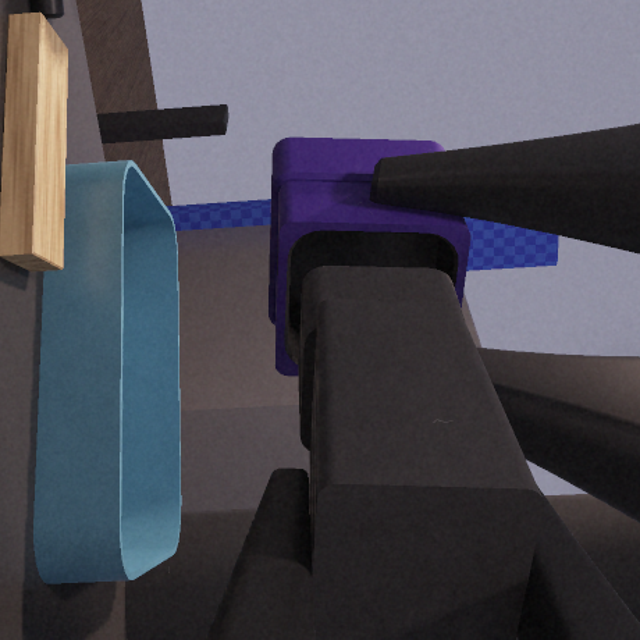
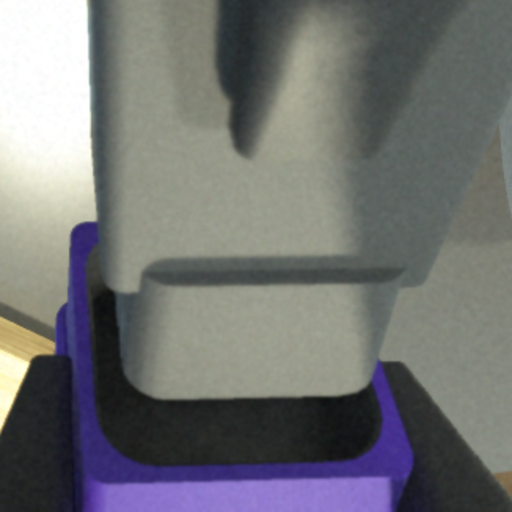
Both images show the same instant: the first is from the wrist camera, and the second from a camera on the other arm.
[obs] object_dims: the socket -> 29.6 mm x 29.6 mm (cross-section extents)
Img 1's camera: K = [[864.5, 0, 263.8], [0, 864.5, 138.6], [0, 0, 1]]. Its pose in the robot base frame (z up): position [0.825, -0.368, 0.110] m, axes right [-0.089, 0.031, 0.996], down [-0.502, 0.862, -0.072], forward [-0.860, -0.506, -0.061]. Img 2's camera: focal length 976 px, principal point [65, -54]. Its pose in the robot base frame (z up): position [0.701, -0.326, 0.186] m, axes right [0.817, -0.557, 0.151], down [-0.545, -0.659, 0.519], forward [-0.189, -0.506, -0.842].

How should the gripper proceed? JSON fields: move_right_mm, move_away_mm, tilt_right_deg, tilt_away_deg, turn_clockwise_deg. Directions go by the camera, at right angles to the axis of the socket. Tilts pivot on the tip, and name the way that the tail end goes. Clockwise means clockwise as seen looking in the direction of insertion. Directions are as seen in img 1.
{"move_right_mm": 0.0, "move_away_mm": 0.0, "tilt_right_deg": 0, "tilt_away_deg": 0, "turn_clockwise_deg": 0}
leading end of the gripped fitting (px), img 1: [372, 326]
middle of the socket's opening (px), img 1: [369, 304]
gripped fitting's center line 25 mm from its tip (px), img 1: [389, 425]
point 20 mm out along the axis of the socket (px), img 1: [380, 375]
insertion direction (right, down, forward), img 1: [0.02, -0.41, 0.91]
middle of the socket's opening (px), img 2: [223, 333]
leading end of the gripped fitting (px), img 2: [230, 295]
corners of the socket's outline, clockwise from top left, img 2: [87, 234], [317, 231], [391, 455], [104, 462]
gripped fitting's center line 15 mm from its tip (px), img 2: [246, 199]
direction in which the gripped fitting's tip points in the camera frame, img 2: [-0.03, 0.85, 0.53]
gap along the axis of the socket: 6.7 mm
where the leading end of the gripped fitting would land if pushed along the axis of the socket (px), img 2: [223, 333]
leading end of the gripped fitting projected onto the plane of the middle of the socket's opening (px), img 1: [369, 304]
